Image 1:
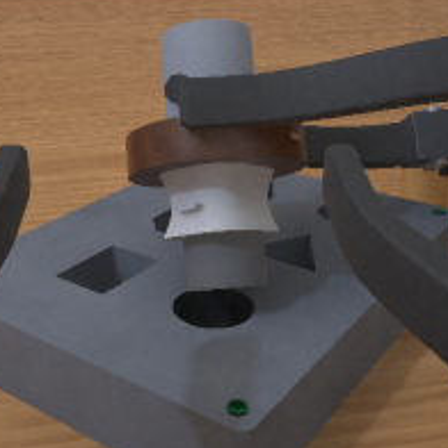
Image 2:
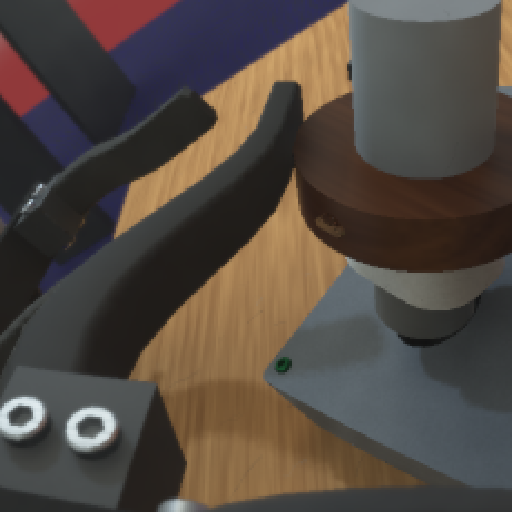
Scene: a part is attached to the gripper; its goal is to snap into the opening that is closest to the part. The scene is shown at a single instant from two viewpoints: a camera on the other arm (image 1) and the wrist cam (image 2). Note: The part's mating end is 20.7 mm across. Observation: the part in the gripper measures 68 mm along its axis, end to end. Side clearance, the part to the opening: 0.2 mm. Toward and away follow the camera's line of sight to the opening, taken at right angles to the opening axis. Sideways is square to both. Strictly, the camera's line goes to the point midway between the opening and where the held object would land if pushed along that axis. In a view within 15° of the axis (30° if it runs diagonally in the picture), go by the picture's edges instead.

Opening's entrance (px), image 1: (213, 306)
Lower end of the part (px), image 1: (227, 288)
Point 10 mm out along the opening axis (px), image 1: (213, 271)
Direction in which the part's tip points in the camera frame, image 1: [0.08, 0.97, -0.22]
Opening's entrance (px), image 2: (437, 307)
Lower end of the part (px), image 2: (425, 305)
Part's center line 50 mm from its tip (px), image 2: (425, 91)
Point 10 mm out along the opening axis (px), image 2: (413, 279)
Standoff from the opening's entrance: 5.0 mm
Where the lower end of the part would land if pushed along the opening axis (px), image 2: (437, 319)
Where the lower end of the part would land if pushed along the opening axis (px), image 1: (227, 306)

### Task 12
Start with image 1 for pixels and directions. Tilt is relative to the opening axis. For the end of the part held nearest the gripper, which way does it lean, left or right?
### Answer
left

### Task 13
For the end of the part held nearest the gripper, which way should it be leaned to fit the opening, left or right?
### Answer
right

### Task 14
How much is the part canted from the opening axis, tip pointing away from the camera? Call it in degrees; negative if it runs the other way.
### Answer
-30

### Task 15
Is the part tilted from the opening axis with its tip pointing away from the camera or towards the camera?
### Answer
Towards

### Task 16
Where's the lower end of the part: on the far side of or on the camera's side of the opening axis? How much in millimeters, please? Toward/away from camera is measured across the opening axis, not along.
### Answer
Far side, 0.3 mm
